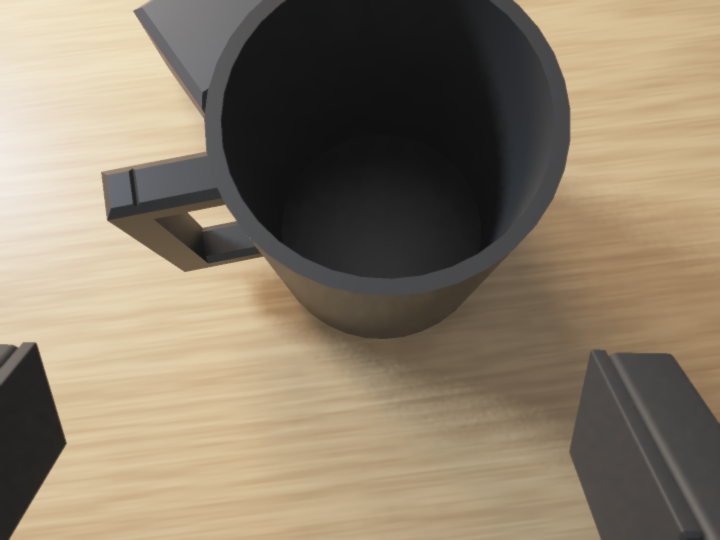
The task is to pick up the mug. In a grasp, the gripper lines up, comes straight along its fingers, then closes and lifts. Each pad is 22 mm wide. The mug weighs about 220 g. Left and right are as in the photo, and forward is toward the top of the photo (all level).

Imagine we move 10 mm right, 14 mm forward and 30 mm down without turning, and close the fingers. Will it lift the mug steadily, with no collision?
No
